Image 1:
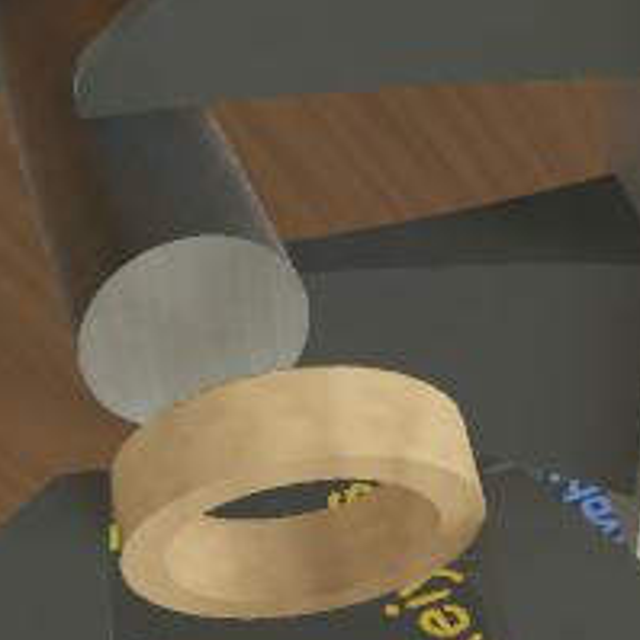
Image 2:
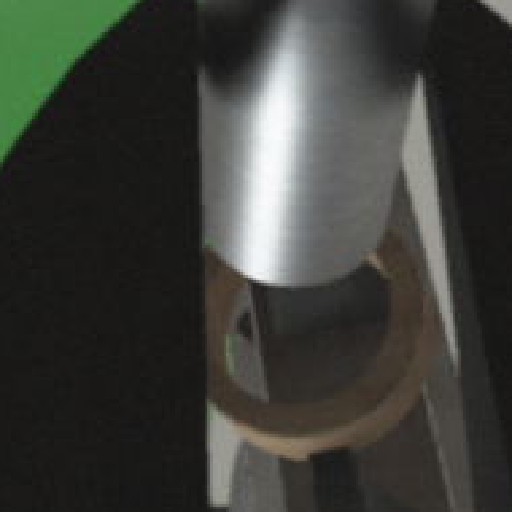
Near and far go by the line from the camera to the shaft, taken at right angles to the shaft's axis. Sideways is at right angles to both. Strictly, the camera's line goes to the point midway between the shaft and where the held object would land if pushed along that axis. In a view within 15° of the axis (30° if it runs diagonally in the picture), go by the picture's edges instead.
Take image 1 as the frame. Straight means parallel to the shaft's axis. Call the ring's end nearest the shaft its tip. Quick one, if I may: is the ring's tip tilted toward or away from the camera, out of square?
Toward
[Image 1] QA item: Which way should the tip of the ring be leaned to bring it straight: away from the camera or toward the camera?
The tip should be leaned 18° away from the camera.
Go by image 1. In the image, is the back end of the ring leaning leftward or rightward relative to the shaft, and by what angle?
Leftward, 11°
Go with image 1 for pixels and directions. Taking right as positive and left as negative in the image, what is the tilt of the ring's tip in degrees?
11°
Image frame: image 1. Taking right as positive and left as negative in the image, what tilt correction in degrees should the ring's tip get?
-11°
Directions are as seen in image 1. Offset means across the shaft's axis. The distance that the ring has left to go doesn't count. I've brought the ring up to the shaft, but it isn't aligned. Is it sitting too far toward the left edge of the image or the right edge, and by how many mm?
The right edge, 3 mm
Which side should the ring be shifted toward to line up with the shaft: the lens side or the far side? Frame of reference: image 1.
the lens side
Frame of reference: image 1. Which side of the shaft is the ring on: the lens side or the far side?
the far side
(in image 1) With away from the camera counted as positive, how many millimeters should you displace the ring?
-2 mm
